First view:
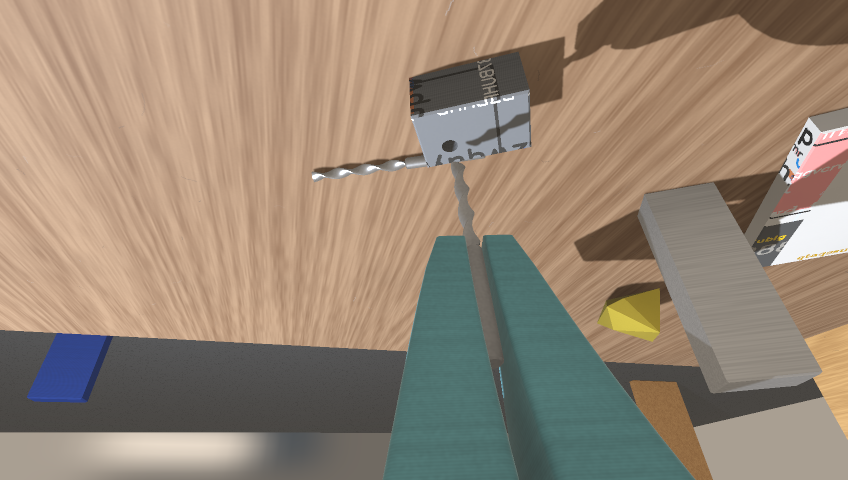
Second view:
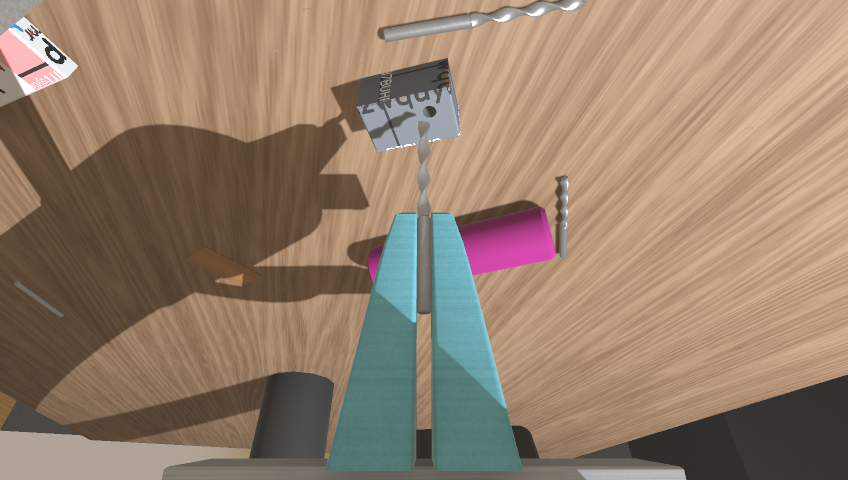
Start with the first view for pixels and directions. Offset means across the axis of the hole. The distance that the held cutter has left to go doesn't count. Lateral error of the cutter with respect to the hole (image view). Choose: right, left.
Right
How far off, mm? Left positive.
-1.7 mm
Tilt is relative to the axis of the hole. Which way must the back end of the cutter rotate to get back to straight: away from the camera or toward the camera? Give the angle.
Away from the camera, 13°
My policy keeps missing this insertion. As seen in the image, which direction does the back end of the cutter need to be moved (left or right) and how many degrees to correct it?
Left, 2 degrees
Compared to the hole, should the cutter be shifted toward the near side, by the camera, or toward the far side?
Toward the near side, 1.0 mm.
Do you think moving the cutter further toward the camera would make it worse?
No
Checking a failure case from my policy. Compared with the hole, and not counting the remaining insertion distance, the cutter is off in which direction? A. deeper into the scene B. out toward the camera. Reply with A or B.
A
